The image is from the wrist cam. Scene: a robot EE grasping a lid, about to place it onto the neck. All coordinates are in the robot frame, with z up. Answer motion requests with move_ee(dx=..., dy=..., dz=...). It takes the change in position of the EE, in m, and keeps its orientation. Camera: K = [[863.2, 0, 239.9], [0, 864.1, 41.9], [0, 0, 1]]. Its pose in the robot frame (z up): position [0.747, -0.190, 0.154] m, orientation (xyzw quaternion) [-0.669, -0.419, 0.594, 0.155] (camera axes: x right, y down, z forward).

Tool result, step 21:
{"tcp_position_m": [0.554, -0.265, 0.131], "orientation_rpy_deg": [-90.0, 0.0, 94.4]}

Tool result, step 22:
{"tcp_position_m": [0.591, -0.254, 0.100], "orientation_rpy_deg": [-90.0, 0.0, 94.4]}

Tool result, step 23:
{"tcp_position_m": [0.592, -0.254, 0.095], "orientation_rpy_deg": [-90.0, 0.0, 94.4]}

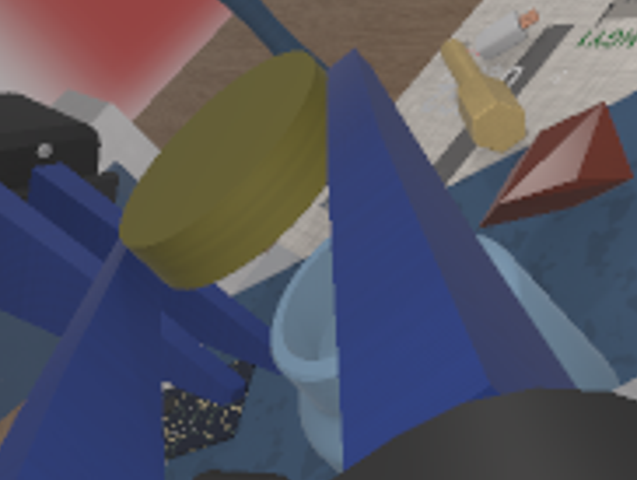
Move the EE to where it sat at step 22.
move_ee(dx=-0.001, dy=0.000, dz=0.005)
